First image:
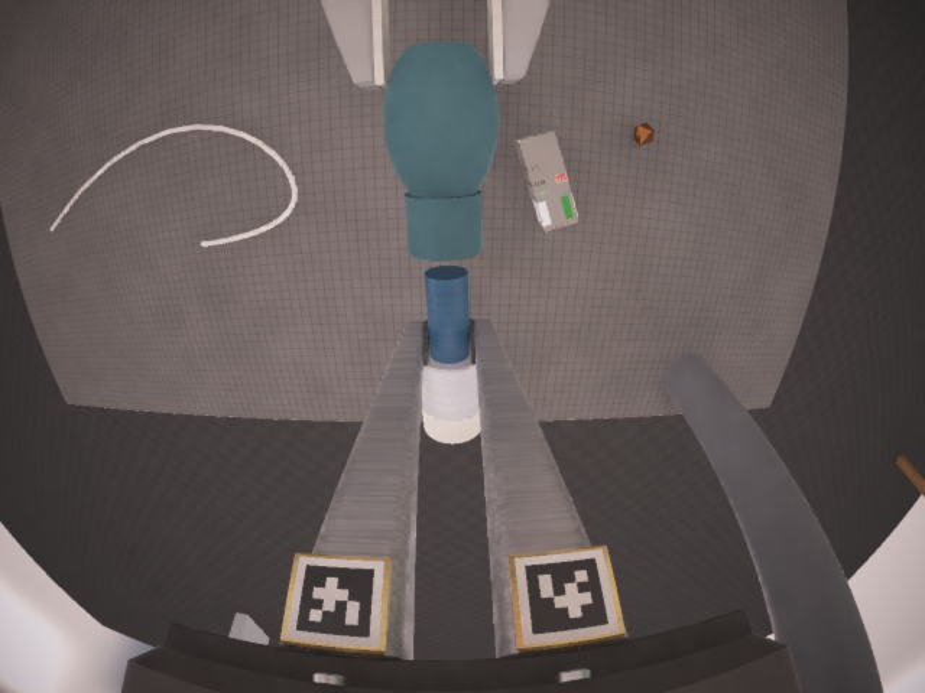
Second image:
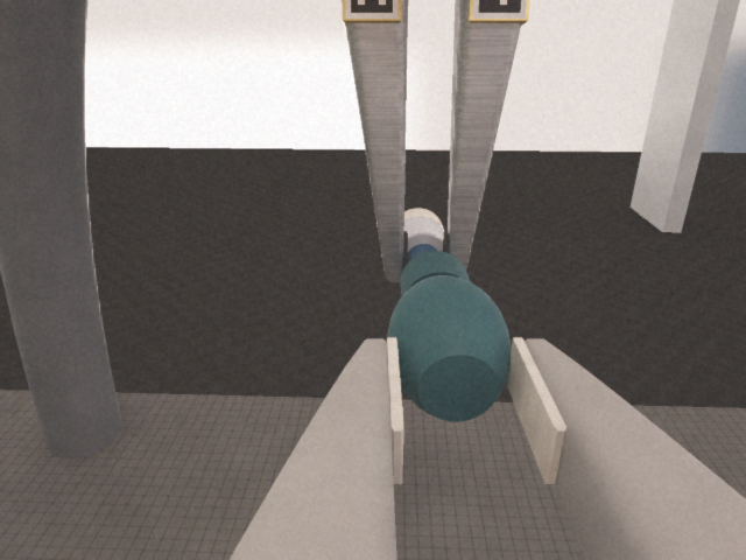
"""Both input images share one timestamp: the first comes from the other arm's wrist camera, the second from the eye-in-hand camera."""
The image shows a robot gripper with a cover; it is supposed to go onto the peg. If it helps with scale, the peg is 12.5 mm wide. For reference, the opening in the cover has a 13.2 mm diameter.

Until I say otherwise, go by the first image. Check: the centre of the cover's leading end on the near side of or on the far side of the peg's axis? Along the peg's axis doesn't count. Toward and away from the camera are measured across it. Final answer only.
Near side
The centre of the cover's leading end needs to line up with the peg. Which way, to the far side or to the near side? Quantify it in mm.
7.9 mm to the far side
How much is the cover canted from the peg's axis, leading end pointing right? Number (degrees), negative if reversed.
0
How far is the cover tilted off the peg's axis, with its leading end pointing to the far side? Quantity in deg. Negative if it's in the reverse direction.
0
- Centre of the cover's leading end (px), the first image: (445, 250)
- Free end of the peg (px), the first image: (446, 272)
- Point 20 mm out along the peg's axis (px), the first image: (443, 204)
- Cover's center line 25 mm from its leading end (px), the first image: (441, 155)
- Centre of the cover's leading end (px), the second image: (433, 281)
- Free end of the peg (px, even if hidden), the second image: (430, 293)
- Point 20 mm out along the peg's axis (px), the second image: (437, 324)
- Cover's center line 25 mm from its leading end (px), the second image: (443, 323)
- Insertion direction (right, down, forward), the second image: [0.00, -0.41, 0.91]
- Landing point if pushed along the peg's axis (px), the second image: (430, 269)
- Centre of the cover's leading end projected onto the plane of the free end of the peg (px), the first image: (446, 282)
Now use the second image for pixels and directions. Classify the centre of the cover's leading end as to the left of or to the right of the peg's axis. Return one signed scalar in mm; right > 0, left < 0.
1.8
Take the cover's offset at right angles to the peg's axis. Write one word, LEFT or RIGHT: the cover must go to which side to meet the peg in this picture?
LEFT
